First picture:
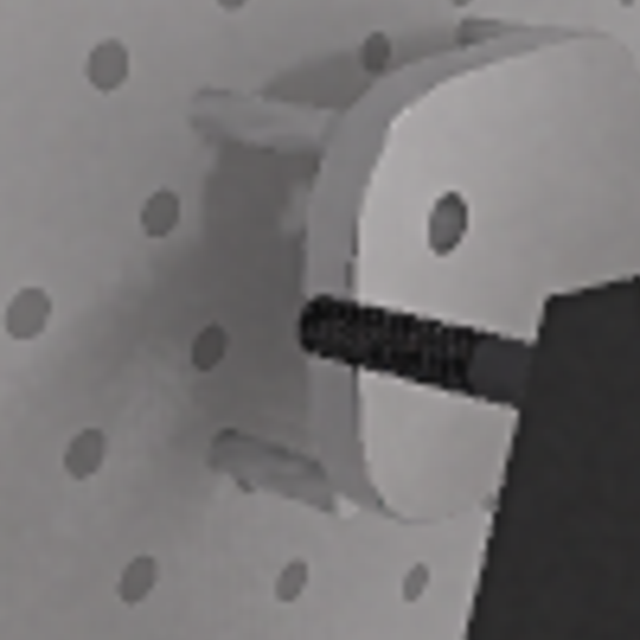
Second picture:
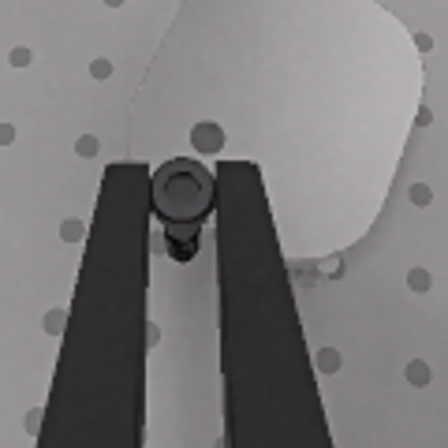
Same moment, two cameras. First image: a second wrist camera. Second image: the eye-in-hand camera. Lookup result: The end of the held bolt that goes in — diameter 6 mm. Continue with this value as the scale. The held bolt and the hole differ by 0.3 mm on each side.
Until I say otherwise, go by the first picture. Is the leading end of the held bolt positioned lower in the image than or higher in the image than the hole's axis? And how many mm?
lower, 12.8 mm
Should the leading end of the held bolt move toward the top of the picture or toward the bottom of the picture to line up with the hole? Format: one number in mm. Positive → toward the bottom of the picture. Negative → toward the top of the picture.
-12.8
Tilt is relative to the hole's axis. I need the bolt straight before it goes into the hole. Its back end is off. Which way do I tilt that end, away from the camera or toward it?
Away from the camera.
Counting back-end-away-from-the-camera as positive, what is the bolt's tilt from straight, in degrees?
-4 degrees
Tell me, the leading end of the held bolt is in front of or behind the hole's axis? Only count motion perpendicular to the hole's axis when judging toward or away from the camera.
in front
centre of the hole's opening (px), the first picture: [447, 223]
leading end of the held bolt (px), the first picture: [318, 324]
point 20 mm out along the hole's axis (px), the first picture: [606, 260]
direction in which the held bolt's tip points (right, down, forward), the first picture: [-0.81, -0.08, 0.58]
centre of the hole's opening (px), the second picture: [207, 137]
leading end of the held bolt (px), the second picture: [182, 245]
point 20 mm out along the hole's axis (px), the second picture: [219, 100]
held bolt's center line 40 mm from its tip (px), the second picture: [182, 192]
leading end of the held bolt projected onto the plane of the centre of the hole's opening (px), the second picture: [182, 246]
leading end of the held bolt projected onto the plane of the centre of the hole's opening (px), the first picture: [314, 323]
